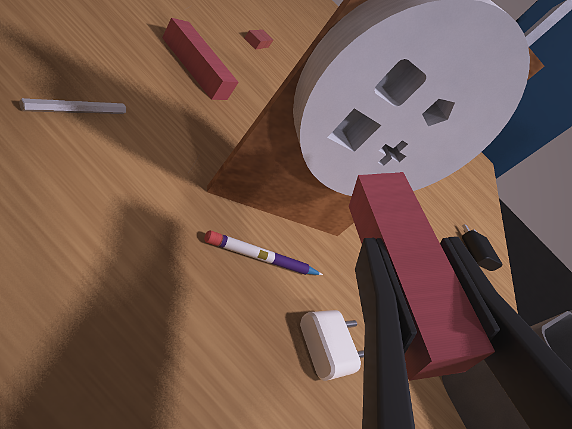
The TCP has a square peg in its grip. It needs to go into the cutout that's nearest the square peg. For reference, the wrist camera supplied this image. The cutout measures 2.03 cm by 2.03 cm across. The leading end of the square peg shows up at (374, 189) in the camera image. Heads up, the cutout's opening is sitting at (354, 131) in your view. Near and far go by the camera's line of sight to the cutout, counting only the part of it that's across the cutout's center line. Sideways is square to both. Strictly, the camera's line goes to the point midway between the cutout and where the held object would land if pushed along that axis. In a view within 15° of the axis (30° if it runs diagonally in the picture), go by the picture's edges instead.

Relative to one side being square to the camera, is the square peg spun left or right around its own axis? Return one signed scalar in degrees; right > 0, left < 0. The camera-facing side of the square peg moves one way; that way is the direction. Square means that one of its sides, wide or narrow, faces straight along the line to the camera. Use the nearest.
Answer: 29
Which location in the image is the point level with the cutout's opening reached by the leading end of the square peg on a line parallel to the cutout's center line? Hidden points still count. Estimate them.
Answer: (349, 130)
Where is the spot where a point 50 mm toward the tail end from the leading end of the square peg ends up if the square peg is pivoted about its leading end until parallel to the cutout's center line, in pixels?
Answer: (418, 291)
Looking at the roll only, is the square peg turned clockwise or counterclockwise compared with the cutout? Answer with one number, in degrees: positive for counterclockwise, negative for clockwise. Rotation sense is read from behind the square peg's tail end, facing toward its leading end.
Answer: 33
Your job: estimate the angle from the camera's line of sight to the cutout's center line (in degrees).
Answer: 42°
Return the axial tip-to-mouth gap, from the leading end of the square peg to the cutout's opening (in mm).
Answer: 42.6 mm
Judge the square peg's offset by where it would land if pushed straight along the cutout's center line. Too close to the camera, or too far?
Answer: Too close.
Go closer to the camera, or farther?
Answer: Farther.
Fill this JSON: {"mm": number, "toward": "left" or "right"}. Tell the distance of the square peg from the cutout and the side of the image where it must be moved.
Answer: {"mm": 2.0, "toward": "right"}
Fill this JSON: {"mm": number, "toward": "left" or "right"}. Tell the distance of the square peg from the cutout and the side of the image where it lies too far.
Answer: {"mm": 2.0, "toward": "left"}
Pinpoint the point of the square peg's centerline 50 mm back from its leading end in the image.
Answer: (418, 292)
